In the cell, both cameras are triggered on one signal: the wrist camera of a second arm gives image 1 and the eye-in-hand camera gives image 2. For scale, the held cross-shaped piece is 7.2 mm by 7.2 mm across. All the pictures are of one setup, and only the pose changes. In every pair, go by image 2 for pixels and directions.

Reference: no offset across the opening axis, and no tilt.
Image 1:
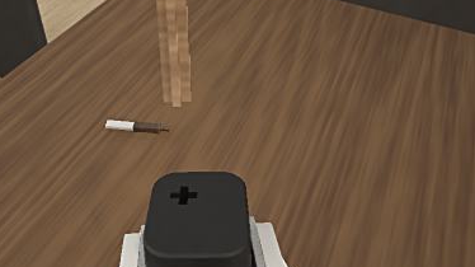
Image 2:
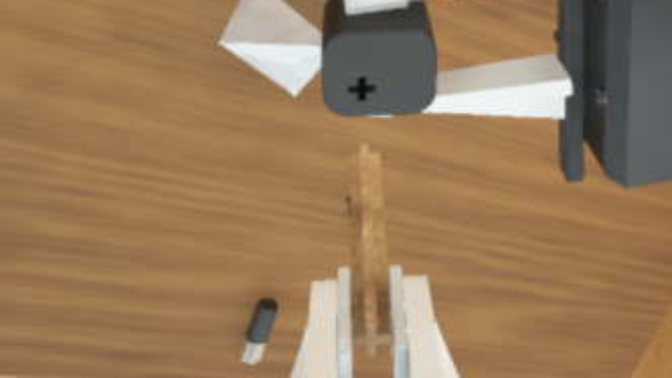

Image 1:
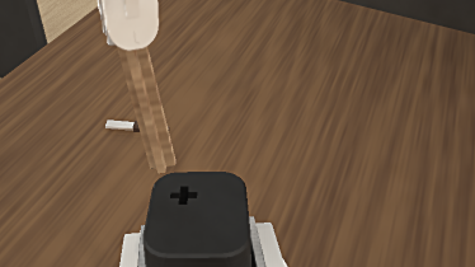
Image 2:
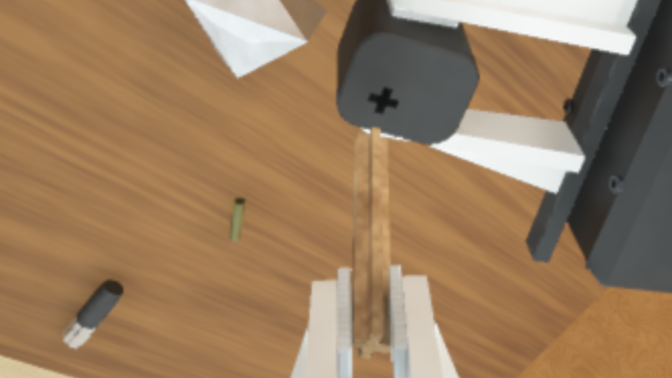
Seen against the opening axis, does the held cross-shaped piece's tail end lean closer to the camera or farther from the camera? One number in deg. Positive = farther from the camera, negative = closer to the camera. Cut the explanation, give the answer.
8
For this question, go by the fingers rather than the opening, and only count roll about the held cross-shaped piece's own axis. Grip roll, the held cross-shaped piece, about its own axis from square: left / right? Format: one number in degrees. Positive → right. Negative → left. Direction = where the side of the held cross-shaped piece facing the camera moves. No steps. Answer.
20
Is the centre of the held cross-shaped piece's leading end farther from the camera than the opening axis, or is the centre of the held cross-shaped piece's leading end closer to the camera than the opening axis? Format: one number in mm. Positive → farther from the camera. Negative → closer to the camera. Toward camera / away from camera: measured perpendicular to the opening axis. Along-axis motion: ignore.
4.3

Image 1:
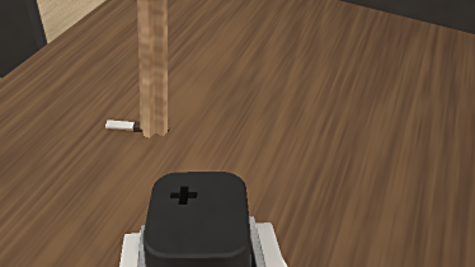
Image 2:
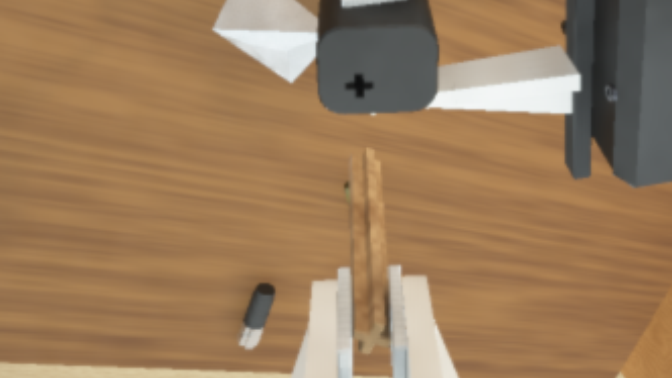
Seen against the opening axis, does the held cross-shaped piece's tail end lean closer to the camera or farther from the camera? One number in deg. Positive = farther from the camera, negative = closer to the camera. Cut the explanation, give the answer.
-4
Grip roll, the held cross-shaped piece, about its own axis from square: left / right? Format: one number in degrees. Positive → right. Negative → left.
24
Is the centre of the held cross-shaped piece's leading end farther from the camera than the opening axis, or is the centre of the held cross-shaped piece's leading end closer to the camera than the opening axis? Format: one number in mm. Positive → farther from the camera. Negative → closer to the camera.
6.9
